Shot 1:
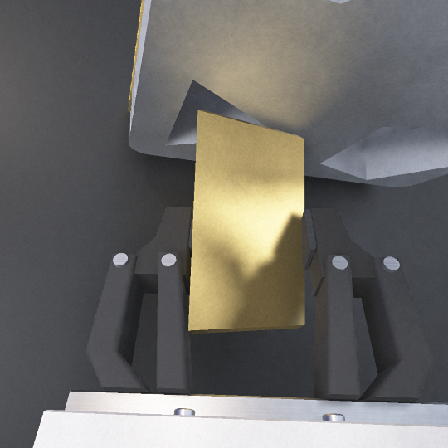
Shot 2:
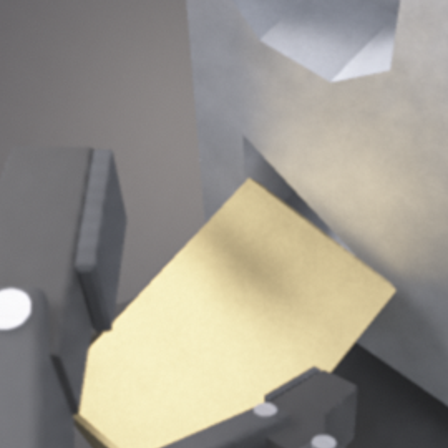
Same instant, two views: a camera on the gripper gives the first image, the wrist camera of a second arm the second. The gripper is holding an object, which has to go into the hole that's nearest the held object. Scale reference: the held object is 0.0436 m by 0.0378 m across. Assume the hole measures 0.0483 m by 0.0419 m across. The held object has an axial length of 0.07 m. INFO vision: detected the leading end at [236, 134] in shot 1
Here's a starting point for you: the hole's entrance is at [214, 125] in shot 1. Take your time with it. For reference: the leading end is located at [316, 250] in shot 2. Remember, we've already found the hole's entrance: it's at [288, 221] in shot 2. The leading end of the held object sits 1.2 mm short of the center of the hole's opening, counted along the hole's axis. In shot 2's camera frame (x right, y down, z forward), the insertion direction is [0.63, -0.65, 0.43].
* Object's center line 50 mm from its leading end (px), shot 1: [233, 267]
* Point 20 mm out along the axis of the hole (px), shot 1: [212, 177]
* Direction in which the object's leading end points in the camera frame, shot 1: [0.03, -0.99, 0.14]
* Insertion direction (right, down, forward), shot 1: [0.02, -0.98, 0.19]
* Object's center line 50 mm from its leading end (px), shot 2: [184, 403]
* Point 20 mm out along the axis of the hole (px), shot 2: [237, 276]
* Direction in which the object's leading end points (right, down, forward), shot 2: [0.63, -0.68, 0.39]
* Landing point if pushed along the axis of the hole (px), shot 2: [319, 247]
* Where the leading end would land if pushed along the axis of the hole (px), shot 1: [236, 131]

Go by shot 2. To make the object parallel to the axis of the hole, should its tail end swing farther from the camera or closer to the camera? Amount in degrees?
Closer, 3°

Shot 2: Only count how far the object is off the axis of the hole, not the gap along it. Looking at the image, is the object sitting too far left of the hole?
No

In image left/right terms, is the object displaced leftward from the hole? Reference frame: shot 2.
No

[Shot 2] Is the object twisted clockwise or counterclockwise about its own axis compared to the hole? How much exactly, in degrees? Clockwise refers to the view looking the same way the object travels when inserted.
Counterclockwise, 20°
